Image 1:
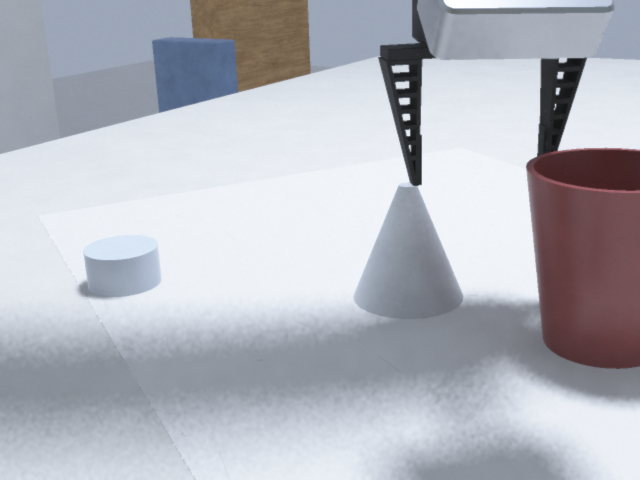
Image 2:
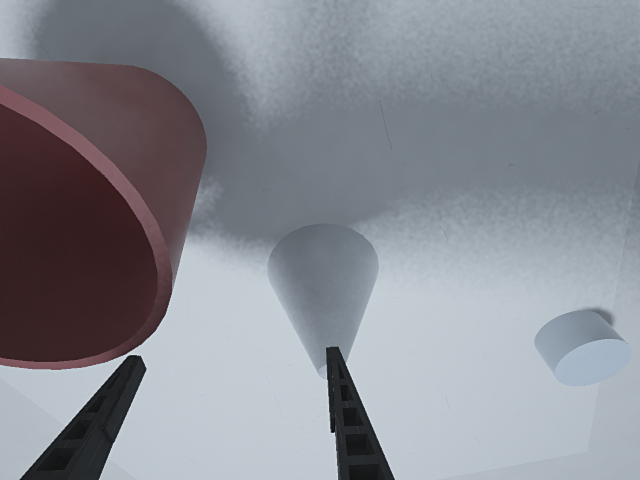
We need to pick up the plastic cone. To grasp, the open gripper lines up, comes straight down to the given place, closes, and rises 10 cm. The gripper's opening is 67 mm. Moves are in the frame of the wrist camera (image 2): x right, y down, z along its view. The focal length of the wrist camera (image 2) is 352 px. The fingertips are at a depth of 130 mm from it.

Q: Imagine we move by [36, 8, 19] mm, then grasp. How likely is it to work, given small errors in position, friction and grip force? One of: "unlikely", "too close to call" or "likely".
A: likely

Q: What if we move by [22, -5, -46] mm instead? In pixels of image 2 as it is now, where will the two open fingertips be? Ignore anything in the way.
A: [138, 406] and [418, 393]

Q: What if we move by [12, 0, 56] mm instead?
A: [219, 325] and [346, 320]

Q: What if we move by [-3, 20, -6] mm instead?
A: [126, 426] and [317, 417]

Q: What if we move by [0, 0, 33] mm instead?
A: [179, 337] and [324, 331]
